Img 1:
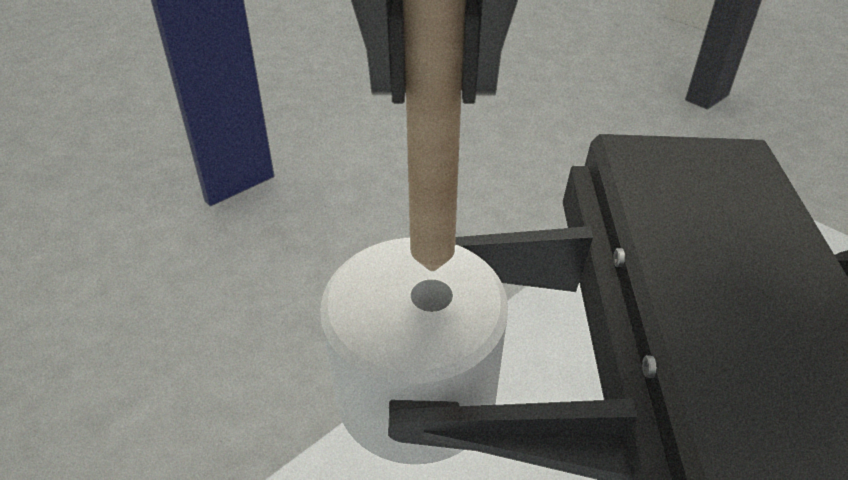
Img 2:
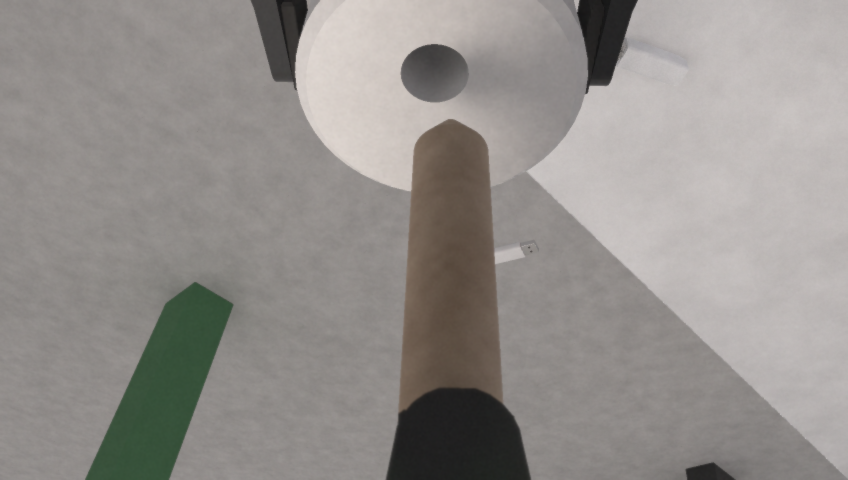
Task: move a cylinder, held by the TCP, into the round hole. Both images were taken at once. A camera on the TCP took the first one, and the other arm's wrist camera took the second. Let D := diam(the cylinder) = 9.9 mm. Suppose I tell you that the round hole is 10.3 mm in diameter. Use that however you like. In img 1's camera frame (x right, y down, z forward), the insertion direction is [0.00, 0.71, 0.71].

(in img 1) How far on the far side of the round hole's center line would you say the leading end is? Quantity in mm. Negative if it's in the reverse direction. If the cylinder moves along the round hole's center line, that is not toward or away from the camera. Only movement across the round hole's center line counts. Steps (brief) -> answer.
Img 1: leading end at (432, 267), round hole at (431, 295)
Img 2: leading end at (450, 125), round hole at (434, 74)
Let g be the gap along the axis, d the offset away from img 1's camera, and s the offset to the right in img 1
s ≈ 0.1 mm
In img 1 it looks 6.2 mm out along the axis: 0.65 g + 0.76 d = 6.2
In img 2 it looks 2.4 mm across the axis (right is positive): -1.0 d - 0.01 s = 2.4
Solving: g = 12.3 mm, d = -2.4 mm
Answer: -2.4
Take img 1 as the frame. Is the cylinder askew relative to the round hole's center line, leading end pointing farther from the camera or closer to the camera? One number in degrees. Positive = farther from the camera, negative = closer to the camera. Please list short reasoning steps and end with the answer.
Leading end at (432, 267)
50 mm back along its center line: (433, 70)
If it were straight, that would be at (433, 70)
The difference has a component of 0.0 px closer to the camera
At about 3.02 px/mm, that's 0.0 / 3.02 = 0.0 mm
Its back end leans asin(0.0 / 50) = 0° that way
Answer: 0
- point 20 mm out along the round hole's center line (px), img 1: (432, 236)
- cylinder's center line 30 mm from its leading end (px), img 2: (450, 301)
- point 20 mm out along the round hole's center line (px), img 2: (432, 162)
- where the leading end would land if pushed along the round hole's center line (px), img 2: (450, 73)
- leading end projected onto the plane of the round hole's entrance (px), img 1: (432, 302)
